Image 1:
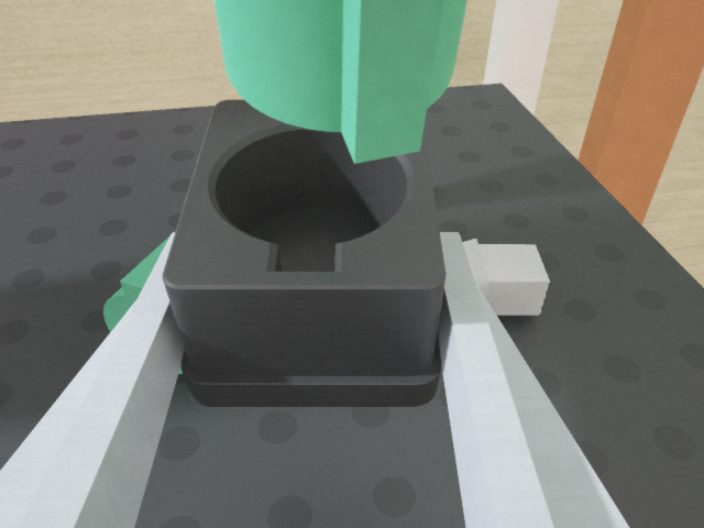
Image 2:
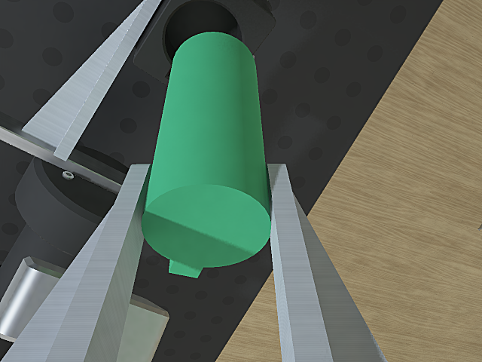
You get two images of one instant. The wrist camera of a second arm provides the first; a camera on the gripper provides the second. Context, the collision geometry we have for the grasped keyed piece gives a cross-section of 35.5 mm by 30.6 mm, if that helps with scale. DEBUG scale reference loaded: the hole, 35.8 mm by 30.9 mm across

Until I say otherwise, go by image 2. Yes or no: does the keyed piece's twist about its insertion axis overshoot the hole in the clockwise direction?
No
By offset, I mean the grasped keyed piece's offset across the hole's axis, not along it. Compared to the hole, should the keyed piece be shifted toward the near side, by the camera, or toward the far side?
Toward the near side, 4 mm.
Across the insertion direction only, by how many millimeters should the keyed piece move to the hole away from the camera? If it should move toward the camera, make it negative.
-4 mm
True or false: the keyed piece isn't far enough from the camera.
False
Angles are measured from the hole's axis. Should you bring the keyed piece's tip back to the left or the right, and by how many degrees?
The left, 5°
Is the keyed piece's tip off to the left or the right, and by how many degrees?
The right, 5°
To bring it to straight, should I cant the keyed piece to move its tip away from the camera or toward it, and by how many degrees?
Tip away from the camera, 8°
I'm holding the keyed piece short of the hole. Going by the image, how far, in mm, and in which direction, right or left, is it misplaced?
3 mm, right
